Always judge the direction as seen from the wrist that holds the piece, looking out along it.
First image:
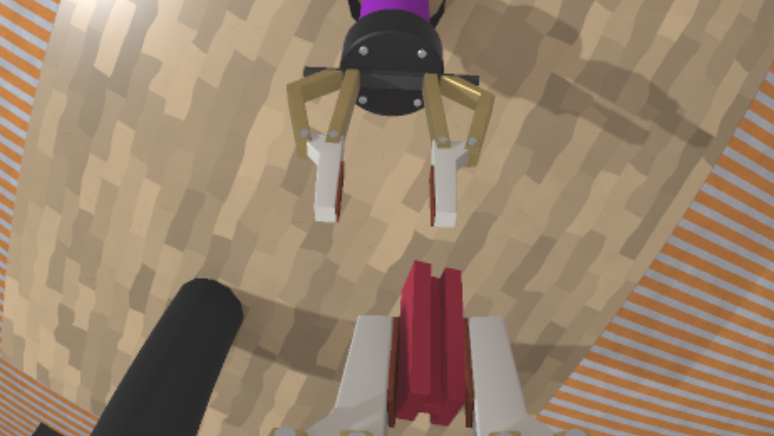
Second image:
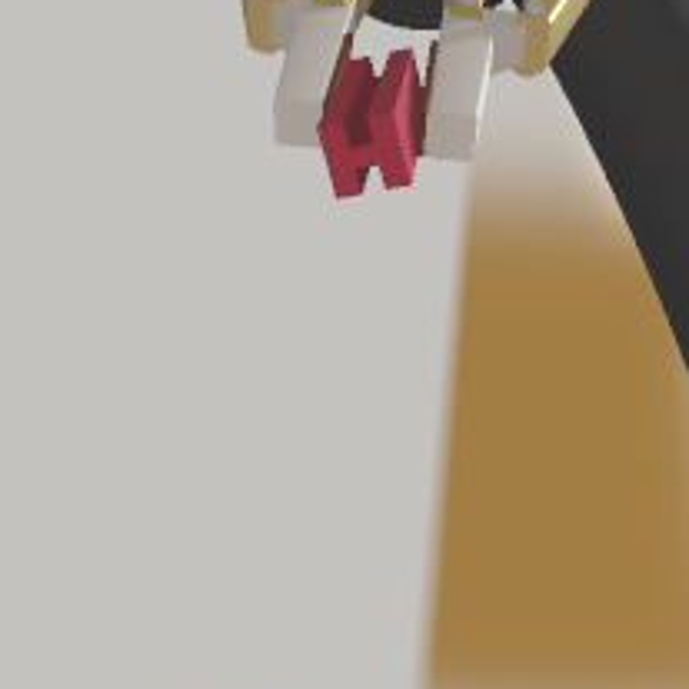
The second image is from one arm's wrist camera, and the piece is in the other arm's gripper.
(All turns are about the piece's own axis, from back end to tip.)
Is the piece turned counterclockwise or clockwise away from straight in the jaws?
clockwise

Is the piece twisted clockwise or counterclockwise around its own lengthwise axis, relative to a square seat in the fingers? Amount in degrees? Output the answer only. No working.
clockwise, 17.3 deg
